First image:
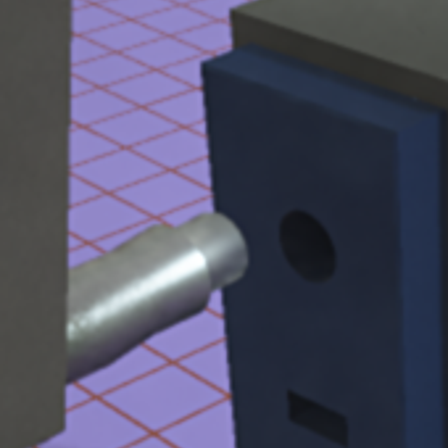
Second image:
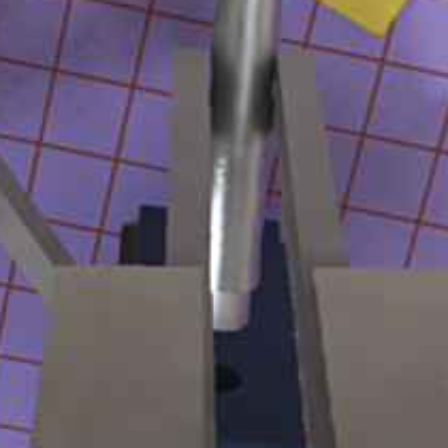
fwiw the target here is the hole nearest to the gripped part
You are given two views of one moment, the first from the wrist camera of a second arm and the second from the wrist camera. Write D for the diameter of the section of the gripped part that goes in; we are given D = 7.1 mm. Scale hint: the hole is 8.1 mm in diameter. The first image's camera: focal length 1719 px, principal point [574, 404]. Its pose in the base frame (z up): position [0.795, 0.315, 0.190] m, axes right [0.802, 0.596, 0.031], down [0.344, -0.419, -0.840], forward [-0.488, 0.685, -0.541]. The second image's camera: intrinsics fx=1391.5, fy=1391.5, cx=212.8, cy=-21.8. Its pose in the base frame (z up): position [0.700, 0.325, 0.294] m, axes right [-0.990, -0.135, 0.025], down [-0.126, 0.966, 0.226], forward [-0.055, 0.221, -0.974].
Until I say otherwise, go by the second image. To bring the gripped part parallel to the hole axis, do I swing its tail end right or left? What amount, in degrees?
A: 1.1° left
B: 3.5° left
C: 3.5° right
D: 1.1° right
C
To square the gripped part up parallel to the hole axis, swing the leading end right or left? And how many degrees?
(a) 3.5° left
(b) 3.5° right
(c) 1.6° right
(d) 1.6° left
a
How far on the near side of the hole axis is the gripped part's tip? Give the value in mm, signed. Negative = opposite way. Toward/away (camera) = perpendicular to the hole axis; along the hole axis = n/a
5.2
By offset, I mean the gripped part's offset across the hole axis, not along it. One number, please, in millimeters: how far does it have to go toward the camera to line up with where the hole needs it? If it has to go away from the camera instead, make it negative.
-5.2 mm
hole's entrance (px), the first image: [307, 247]
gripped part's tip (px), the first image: [221, 244]
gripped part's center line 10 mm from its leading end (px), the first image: [146, 285]
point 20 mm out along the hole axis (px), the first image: [159, 322]
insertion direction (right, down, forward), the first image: [0.60, -0.42, 0.68]
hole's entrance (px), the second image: [214, 377]
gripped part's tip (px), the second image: [222, 320]
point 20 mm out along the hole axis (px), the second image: [233, 252]
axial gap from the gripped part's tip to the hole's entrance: 12.0 mm
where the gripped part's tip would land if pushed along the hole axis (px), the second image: [211, 395]
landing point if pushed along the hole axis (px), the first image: [308, 202]
